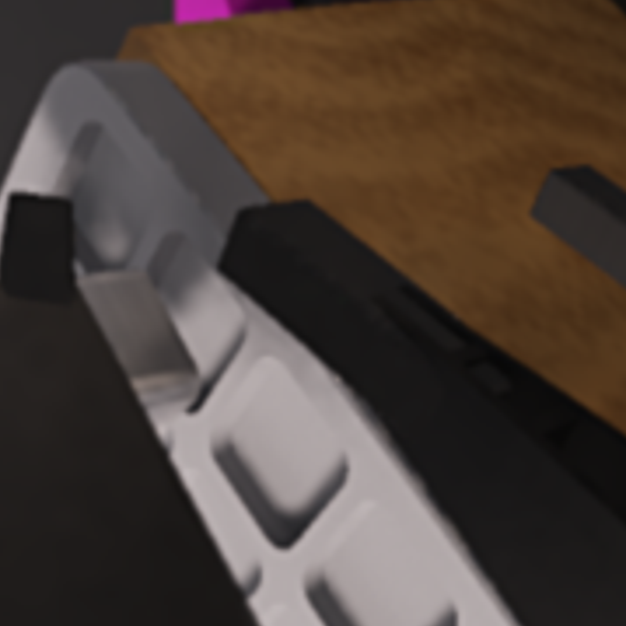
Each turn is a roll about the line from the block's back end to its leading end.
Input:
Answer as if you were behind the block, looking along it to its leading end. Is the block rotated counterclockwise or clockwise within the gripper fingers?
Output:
Clockwise

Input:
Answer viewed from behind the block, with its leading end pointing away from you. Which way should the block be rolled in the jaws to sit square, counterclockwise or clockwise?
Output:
Counterclockwise

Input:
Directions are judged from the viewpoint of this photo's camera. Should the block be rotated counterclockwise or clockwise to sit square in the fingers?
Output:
Counterclockwise

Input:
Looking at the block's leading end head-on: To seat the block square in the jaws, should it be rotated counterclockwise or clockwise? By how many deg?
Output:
27° clockwise
